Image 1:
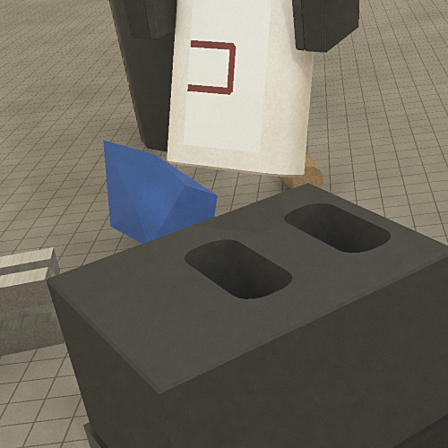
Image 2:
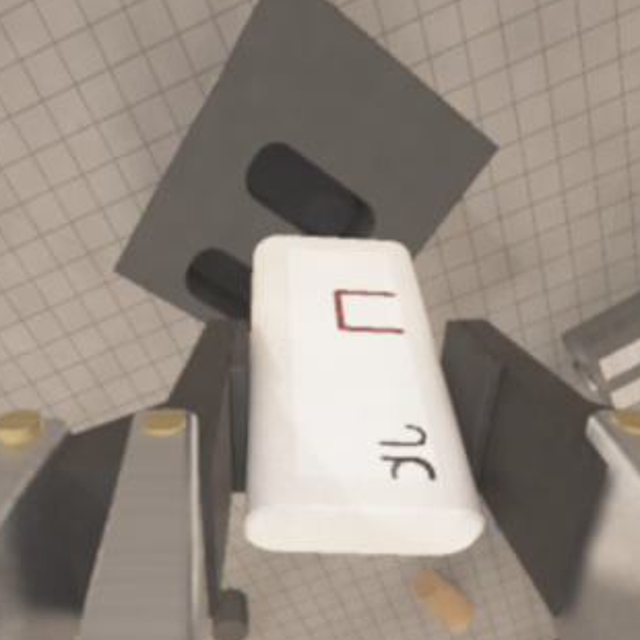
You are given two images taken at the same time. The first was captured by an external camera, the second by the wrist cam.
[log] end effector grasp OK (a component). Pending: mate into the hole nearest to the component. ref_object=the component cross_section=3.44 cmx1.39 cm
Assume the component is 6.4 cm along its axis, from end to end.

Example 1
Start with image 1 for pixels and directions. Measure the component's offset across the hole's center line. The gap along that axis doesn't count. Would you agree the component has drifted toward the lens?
No
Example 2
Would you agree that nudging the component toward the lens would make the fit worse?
No
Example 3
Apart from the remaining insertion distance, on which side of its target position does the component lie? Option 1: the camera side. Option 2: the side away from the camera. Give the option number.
2
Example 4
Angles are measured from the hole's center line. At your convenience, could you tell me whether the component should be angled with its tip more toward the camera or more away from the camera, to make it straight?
Away
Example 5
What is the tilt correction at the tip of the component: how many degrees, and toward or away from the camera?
16° away from the camera
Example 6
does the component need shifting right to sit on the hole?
no
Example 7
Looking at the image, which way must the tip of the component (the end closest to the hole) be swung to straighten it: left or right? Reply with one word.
right
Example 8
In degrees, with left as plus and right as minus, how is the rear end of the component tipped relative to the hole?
-14°
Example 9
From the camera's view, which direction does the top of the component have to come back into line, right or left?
Left
